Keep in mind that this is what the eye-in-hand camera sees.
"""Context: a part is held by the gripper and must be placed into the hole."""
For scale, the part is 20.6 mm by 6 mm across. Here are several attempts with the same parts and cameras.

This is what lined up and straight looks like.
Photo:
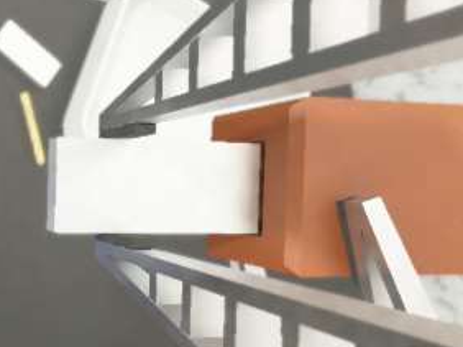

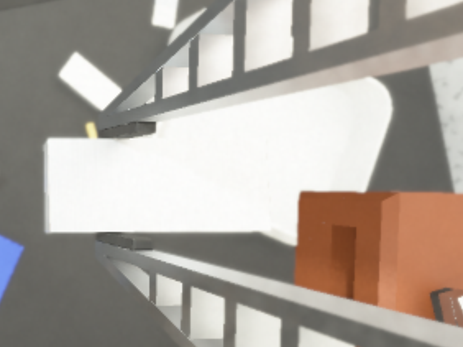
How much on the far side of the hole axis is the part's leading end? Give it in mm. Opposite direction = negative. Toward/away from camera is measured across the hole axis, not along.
-10.4
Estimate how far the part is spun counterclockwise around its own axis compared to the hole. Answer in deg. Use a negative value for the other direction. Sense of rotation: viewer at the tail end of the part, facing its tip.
6.2
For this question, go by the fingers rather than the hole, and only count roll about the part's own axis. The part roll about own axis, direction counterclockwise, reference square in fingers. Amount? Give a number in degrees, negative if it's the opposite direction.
6.2
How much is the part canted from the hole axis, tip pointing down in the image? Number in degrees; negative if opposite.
-1.3
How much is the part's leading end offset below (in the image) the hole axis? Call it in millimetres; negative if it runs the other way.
-19.9
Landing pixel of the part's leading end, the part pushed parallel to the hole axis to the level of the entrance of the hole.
(375, 187)

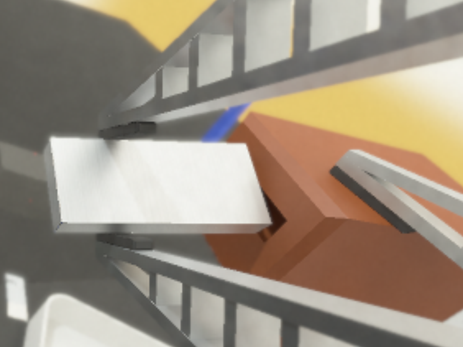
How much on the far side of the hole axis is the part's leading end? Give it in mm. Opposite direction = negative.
-0.7
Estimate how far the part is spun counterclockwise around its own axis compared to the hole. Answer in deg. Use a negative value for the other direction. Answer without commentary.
-22.1
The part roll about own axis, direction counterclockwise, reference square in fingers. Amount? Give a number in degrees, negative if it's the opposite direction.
26.7
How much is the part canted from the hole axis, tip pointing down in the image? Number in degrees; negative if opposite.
-8.9
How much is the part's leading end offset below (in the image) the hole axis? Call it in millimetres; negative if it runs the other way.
-2.3
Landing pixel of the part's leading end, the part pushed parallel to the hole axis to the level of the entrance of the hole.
(255, 189)

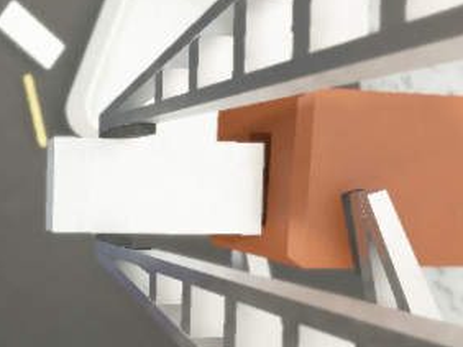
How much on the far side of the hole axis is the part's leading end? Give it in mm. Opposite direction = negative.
-1.4
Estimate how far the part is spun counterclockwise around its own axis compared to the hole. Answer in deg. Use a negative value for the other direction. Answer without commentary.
2.3
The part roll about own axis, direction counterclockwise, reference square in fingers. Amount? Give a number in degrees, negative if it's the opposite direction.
0.0
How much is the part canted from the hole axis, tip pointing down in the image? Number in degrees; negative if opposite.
0.1
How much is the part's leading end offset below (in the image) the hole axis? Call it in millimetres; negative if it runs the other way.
2.3
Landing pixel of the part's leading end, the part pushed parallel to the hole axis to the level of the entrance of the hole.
(261, 188)

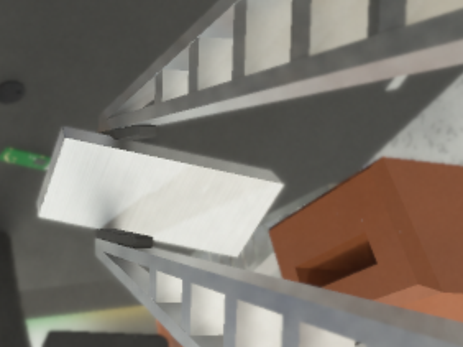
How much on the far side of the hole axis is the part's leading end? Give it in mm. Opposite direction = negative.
-1.6
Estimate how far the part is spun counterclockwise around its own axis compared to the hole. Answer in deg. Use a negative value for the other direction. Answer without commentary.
28.0
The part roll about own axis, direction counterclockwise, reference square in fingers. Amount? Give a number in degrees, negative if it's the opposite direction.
-31.5
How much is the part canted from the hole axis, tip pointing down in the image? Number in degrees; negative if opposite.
6.3
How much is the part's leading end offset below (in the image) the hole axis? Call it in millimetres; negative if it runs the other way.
-10.2
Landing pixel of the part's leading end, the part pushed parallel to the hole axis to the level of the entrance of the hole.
(340, 223)

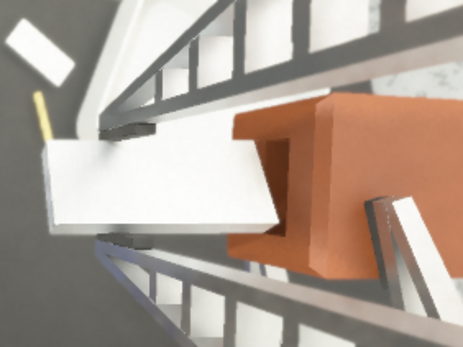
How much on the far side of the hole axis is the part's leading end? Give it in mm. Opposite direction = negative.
0.0
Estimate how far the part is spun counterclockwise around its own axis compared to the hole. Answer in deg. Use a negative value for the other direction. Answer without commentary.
26.8
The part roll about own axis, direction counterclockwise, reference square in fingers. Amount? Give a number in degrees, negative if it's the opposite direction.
26.7
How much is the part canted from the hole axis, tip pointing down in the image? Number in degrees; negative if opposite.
-1.7
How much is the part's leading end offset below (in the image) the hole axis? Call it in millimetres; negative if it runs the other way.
-0.3
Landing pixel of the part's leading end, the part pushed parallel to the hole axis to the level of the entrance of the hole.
(275, 186)

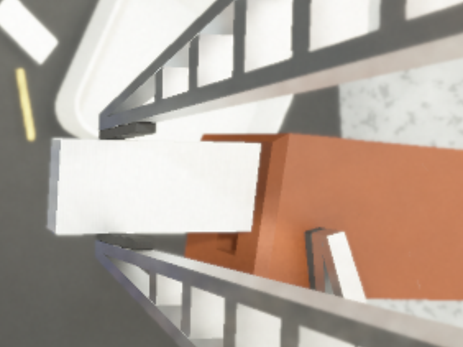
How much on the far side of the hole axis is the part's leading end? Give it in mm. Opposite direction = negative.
-7.5
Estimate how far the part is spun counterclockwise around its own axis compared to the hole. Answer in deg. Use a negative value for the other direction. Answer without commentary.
-1.4
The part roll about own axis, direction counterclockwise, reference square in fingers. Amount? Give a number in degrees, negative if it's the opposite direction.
-7.0
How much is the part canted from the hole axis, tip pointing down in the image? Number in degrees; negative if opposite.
-3.2
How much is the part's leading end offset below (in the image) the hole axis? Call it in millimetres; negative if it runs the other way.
-6.1
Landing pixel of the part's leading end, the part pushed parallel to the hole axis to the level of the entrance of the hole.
(254, 186)
